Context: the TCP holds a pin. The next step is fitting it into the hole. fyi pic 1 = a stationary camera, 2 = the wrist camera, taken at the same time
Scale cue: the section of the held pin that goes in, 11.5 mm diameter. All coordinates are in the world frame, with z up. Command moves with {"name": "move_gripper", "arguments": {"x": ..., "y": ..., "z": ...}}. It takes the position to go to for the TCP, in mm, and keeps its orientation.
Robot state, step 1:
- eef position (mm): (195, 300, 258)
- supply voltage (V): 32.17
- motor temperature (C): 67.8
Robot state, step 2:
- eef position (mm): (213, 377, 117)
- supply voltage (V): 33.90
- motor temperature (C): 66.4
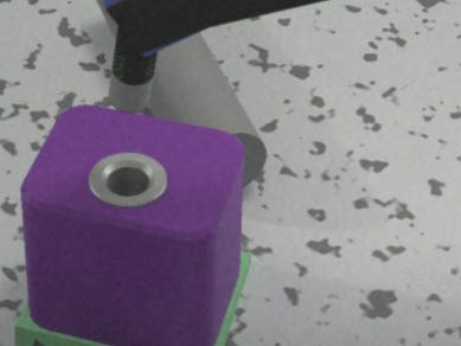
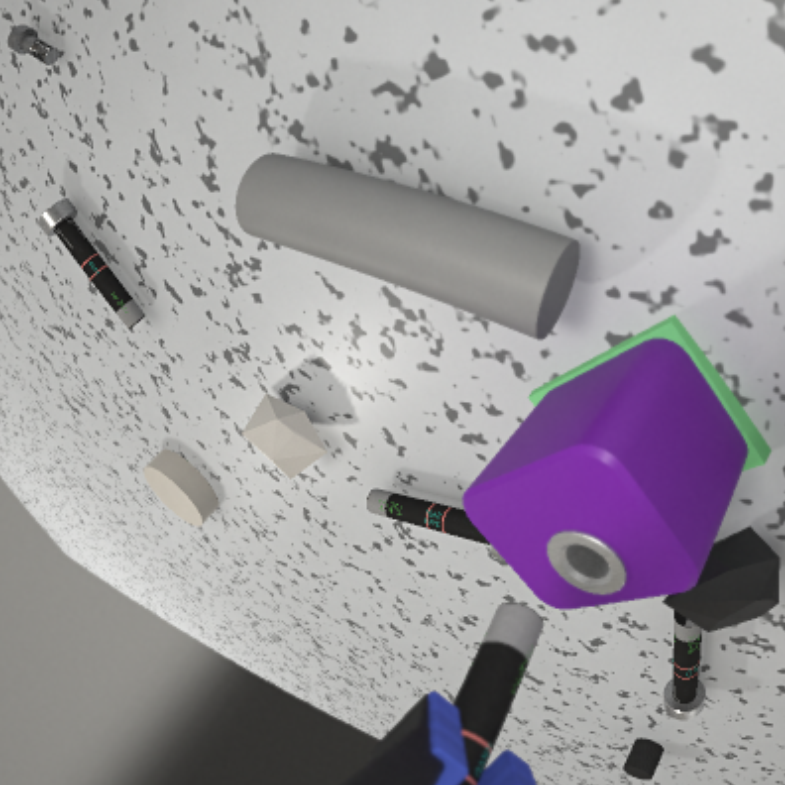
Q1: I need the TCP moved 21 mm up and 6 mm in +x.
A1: {"name": "move_gripper", "arguments": {"x": 219, "y": 377, "z": 138}}
